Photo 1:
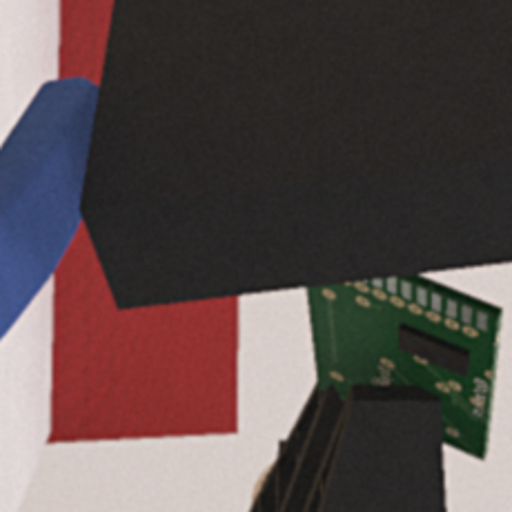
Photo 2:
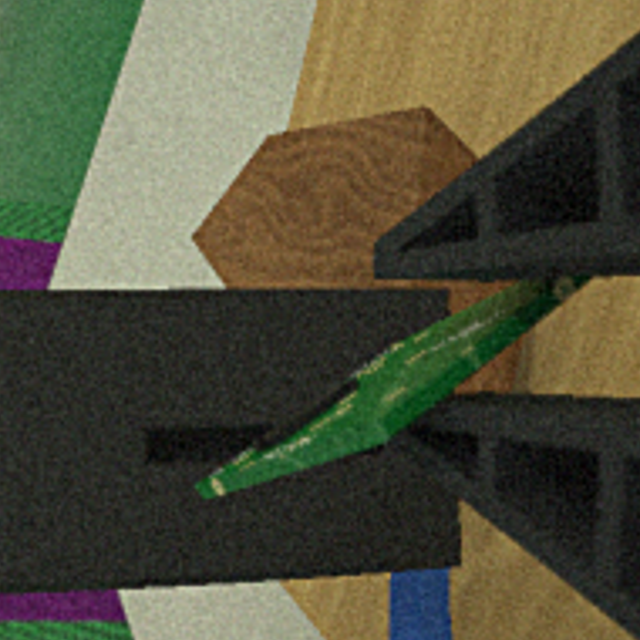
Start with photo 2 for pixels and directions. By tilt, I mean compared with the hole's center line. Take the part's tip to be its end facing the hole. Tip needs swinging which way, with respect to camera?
Away from the camera.

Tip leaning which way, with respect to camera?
Toward the camera.

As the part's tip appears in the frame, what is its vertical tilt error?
Tip tilted down

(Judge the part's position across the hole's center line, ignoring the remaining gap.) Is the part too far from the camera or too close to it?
Too close to the camera, by 2 mm.

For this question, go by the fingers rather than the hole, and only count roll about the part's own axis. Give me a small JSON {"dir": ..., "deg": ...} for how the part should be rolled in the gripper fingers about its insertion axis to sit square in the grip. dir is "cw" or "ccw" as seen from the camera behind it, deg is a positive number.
{"dir": "cw", "deg": 31}

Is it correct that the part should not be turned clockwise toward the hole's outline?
No

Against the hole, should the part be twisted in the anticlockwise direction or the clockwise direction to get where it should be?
clockwise

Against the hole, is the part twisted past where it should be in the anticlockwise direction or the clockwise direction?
anticlockwise

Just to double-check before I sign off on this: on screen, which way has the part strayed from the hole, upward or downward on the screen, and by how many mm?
Upward, 2 mm

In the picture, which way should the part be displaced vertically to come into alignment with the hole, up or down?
Down
